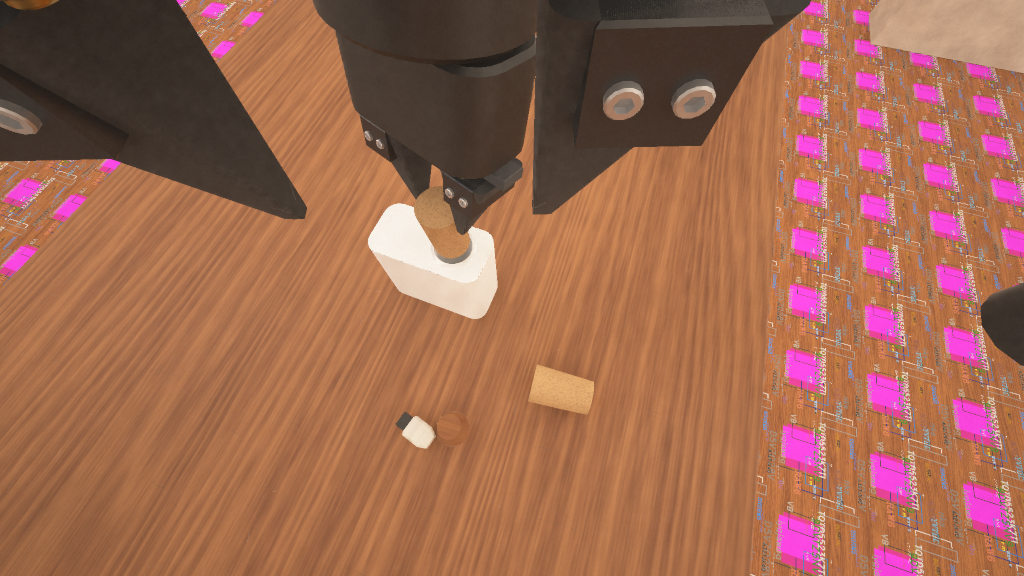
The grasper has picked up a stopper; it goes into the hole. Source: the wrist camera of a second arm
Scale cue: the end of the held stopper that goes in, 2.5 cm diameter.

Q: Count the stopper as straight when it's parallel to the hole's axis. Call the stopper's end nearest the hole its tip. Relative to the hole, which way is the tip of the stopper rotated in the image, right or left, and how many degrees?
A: Right, 3 degrees
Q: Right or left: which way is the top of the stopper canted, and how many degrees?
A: Left, 3 degrees
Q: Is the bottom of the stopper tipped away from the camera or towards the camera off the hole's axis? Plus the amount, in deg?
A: away, 3°
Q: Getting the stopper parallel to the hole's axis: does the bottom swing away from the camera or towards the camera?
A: towards
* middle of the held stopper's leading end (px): (451, 241)
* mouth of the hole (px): (453, 246)
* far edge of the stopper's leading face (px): (447, 226)
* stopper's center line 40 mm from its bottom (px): (438, 208)
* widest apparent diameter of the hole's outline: 39 px
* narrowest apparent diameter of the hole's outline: 33 px
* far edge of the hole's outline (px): (448, 230)
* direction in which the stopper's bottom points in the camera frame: [0.03, 0.34, 0.94]
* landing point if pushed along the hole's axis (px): (453, 246)
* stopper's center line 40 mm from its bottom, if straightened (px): (441, 204)
